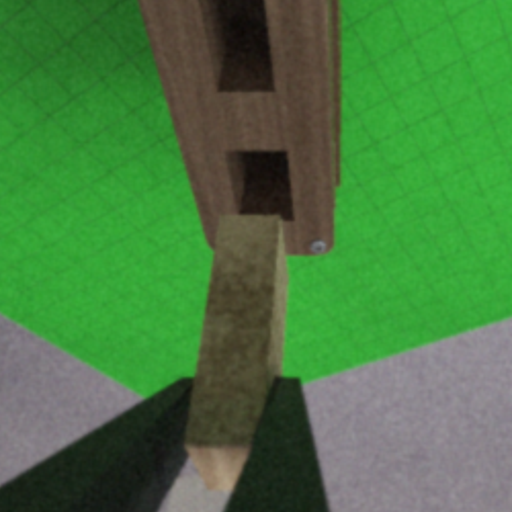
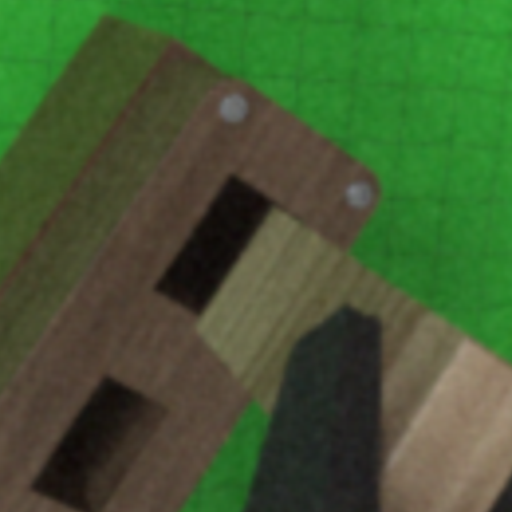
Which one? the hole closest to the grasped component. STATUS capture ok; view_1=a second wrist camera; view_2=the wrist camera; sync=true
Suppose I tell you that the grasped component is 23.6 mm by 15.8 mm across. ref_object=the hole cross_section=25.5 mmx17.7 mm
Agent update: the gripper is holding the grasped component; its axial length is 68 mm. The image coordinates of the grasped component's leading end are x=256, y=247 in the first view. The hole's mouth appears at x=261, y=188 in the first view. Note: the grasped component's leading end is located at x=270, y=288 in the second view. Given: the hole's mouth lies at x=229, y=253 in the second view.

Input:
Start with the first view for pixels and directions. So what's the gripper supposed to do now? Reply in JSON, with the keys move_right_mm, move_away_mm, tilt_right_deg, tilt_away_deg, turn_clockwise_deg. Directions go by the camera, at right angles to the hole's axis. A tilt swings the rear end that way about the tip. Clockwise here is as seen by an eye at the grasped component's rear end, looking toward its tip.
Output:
{"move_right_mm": -0.3, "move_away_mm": 0.0, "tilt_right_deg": 0, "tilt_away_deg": 0, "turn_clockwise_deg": 0}
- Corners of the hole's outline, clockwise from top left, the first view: x=223, y=150, x=287, y=150, x=294, y=221, x=238, y=221
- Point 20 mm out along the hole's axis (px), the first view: x=256, y=237
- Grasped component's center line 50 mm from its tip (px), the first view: x=239, y=402
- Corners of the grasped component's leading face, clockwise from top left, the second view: x=274, y=209, x=340, y=252, x=267, y=366, x=197, y=325
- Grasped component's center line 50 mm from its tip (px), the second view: x=397, y=399
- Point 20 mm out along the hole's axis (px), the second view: x=264, y=283
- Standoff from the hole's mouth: 23.7 mm
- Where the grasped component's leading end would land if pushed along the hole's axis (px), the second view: x=228, y=252
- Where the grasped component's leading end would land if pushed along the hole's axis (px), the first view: x=262, y=188
